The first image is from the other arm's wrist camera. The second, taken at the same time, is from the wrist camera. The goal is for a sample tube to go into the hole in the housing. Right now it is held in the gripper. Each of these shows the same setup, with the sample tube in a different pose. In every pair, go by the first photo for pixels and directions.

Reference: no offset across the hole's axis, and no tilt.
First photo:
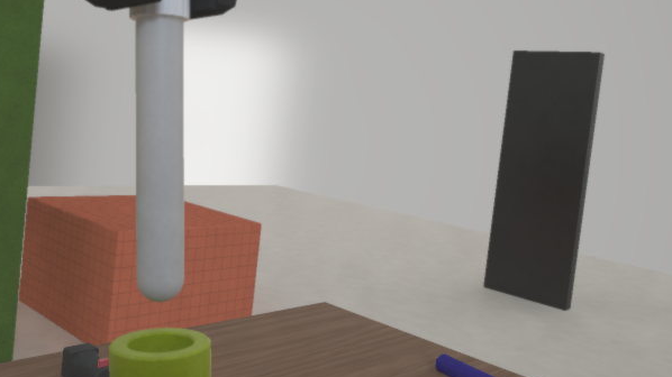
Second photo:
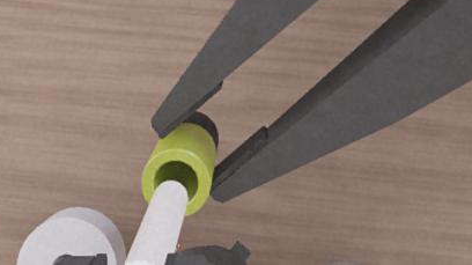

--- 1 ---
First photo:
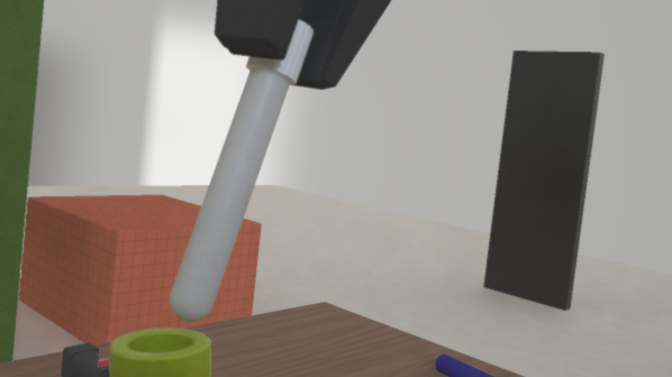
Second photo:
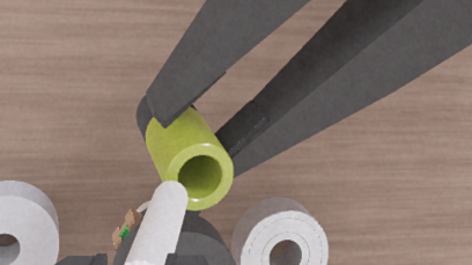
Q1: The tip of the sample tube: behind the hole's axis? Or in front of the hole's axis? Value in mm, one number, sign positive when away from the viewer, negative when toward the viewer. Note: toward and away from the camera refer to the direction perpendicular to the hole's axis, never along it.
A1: 6.4

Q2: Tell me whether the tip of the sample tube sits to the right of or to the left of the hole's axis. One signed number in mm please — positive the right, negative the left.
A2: 4.2

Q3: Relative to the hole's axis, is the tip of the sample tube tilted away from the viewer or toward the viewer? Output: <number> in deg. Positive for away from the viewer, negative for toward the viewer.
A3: -5.7

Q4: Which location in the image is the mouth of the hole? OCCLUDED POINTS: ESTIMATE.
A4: (160, 341)

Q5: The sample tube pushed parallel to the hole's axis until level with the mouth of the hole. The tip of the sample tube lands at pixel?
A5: (184, 329)

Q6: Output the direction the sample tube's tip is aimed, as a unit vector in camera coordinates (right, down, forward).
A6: [-0.32, 0.94, -0.13]

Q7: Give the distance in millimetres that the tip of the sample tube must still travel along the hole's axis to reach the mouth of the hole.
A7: 1.7 mm
